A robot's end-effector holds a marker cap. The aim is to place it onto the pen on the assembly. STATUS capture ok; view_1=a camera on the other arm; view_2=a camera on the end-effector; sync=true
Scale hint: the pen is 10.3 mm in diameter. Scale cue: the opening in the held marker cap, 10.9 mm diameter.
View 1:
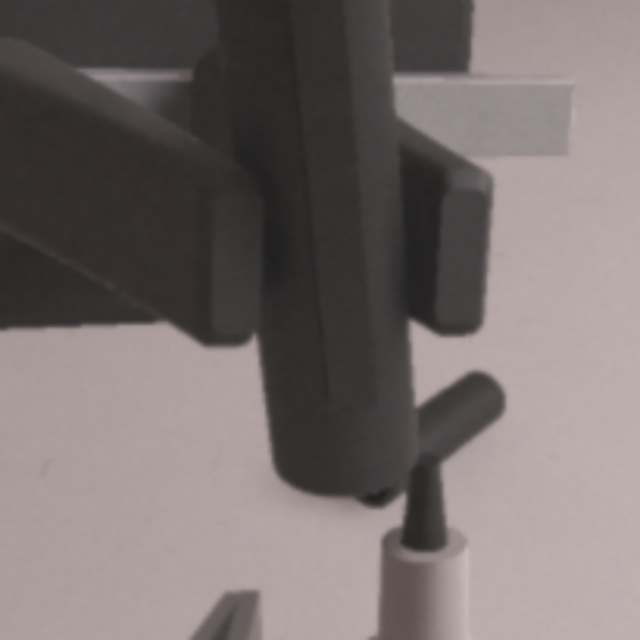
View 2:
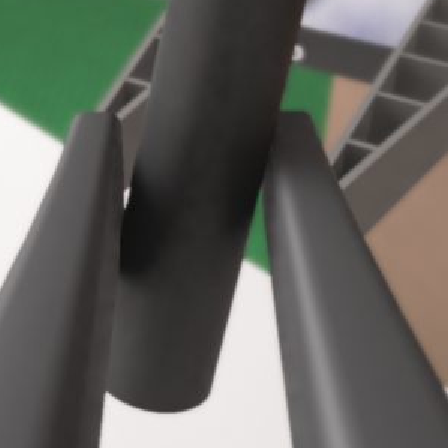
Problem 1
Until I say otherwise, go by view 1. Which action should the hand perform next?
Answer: Tilt the marker cap's tail end 4° right and 10° away from the camera, pivoting on its bottom. Shift the marker cap 8 mm right and 6 mm away from the camera. Then push it straight on.
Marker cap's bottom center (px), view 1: (345, 456)
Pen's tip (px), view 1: (425, 459)
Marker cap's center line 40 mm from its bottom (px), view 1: (309, 81)
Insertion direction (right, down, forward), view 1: [-0.03, 0.88, 0.48]
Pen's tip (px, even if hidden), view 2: (67, 407)
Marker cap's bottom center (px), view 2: (152, 376)
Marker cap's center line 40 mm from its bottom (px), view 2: (222, 64)
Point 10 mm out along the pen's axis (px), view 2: (70, 340)
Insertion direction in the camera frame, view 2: [-0.08, 0.92, 0.38]
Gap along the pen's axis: 3 mm
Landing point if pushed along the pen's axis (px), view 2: (150, 397)
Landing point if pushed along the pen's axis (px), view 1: (345, 485)
